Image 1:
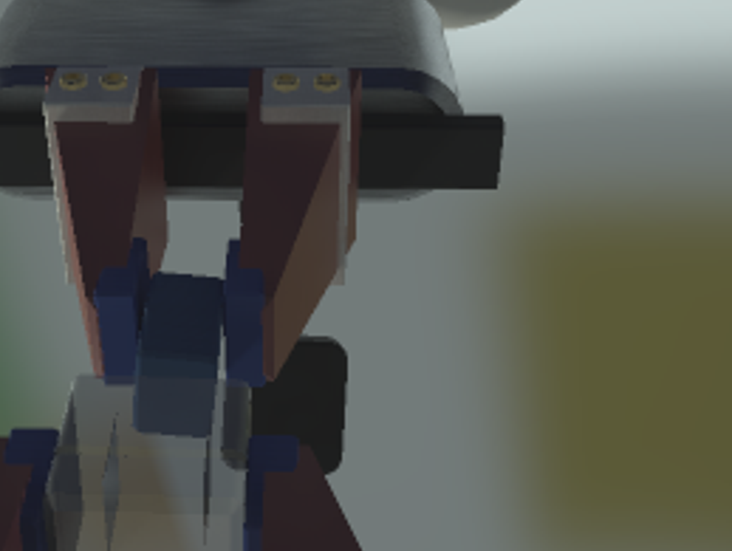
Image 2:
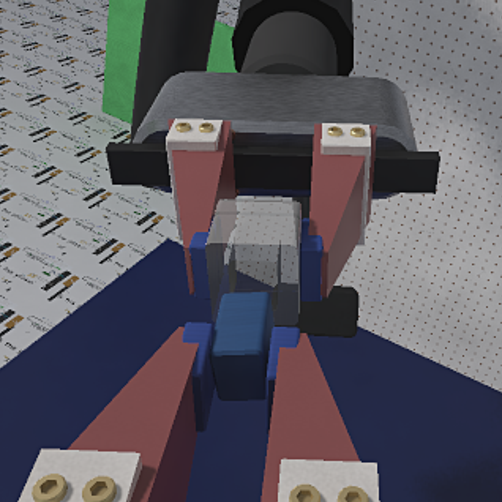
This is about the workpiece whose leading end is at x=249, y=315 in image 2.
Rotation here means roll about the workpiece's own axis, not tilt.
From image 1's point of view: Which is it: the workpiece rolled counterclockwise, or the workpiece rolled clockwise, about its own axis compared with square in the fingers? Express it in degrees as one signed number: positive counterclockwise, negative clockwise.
-7
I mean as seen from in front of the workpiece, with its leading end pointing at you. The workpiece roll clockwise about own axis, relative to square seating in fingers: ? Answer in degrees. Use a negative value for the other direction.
7
